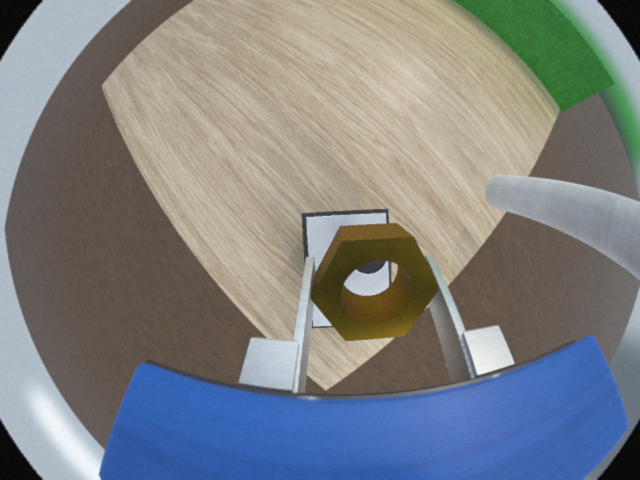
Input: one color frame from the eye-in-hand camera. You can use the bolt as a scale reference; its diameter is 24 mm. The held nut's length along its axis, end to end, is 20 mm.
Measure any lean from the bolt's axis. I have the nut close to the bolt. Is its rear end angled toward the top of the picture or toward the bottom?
Bottom
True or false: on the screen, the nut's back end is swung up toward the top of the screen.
False
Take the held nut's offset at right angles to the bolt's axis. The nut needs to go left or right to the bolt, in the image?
Right
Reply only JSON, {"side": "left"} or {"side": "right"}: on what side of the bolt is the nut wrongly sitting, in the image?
{"side": "left"}
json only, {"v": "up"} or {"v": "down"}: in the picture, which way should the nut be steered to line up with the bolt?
{"v": "up"}
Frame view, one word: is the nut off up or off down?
down
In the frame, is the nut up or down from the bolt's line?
It's down from the line in the frame.
